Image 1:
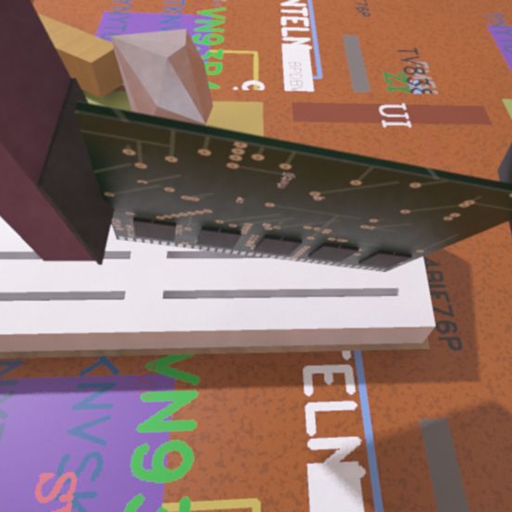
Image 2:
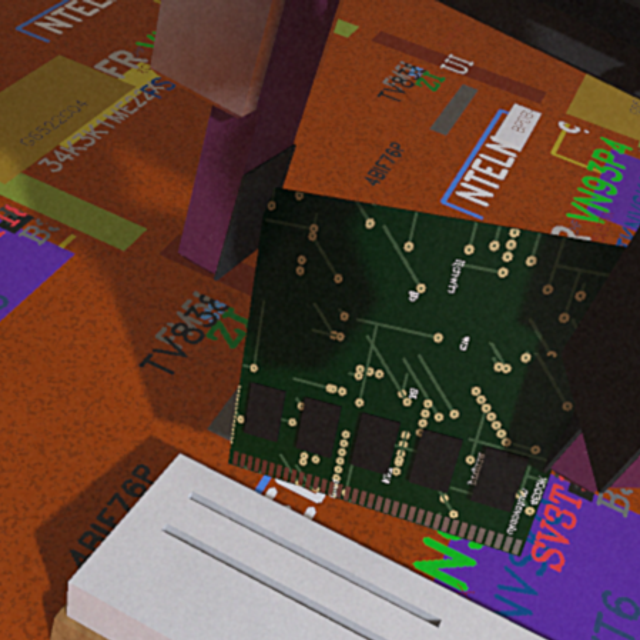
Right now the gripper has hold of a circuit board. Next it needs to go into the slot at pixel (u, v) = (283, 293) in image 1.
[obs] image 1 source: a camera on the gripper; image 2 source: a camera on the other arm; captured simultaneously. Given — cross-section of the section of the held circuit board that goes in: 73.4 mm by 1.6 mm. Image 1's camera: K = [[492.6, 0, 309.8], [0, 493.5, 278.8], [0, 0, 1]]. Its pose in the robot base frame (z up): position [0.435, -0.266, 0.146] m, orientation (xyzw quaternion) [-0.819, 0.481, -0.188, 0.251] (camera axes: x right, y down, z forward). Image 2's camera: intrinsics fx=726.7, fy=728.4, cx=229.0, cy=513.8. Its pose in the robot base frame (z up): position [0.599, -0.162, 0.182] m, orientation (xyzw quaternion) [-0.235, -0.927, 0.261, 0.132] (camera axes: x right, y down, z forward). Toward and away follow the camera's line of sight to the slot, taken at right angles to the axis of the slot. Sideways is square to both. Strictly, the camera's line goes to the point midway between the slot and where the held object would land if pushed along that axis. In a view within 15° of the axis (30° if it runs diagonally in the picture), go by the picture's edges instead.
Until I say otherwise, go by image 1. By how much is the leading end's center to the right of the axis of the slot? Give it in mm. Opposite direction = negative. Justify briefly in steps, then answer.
Leading end at [261, 254], slot at [283, 293]
Gap along the axis ≈ 24.9 mm
Pushed straight in, it lands at [262, 294]
Its miss has a component of 21.2 px left
Scale that way ≈ 3.17 px/mm
Offset = 21.2 / 3.17 = 6.7 mm
=> -6.7

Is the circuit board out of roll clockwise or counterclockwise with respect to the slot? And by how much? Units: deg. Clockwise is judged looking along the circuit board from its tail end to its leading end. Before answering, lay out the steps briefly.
Across its leading end, its midline runs from [123, 237] to [380, 269]
Matched to the slot, that would run from [122, 244] to [380, 263]
So it's rolled about 3° clockwise
=> clockwise, 3°

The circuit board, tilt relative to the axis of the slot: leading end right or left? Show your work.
Leading end at [261, 254]
50 mm back along its center line: [317, 193]
If it were straight, that would be at [257, 114]
The difference has a component of 60.9 px right
At about 5.63 px/mm, that's 60.9 / 5.63 = 10.8 mm
Its tail end leans asin(10.8 / 50) = 12° that way, so its leading end points left
=> left

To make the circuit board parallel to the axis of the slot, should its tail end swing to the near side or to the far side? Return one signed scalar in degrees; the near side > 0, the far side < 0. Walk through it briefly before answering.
Leading end at [261, 254]
50 mm back along its center line: [317, 193]
If it were straight, that would be at [257, 114]
The difference has a component of 63.6 px to the near side
At about 4.33 px/mm, that's 63.6 / 4.33 = 14.7 mm
Its tail end leans asin(14.7 / 50) = 17° that way, so its leading end points to the far side
=> -17
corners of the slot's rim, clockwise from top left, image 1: [163, 290], [398, 287], [399, 296], [162, 299]
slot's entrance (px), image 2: [310, 556]
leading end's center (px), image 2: [364, 506]
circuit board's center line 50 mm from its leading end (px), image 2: [415, 294]
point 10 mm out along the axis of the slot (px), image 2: [321, 533]
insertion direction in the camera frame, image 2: [-0.19, 0.65, 0.74]
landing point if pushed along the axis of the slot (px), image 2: [333, 567]

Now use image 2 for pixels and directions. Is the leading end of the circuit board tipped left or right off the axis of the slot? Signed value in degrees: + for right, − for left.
11

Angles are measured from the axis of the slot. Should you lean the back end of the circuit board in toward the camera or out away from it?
toward

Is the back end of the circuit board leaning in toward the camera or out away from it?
away

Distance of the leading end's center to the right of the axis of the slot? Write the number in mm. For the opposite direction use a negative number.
6.7

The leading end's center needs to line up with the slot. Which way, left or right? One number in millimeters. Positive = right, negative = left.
-6.7
